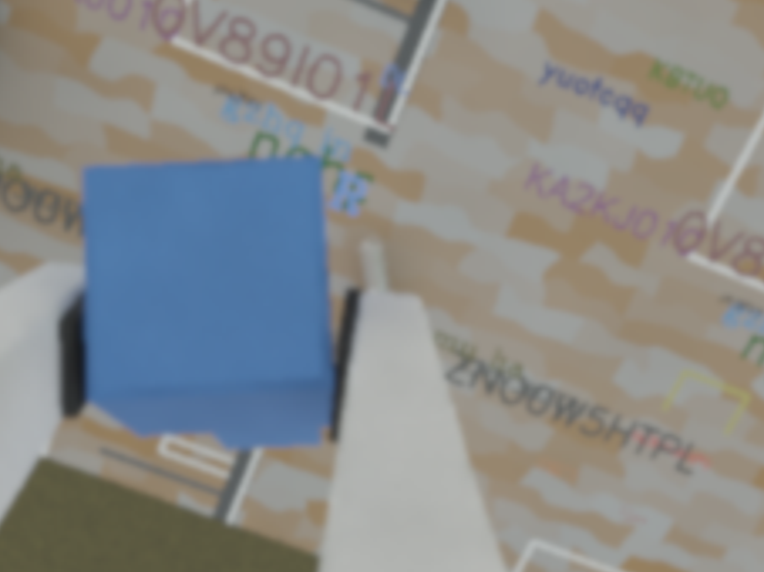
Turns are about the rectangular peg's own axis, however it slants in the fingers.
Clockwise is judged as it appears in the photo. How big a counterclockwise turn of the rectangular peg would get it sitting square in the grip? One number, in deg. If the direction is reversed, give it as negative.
-8
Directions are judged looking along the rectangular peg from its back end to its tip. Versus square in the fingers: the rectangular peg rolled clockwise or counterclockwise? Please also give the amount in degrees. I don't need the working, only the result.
counterclockwise, 8 degrees
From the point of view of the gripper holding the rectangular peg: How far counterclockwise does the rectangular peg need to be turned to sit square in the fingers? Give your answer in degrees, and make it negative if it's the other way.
-8
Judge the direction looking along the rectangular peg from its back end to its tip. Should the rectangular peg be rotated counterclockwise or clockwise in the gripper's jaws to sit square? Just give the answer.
clockwise
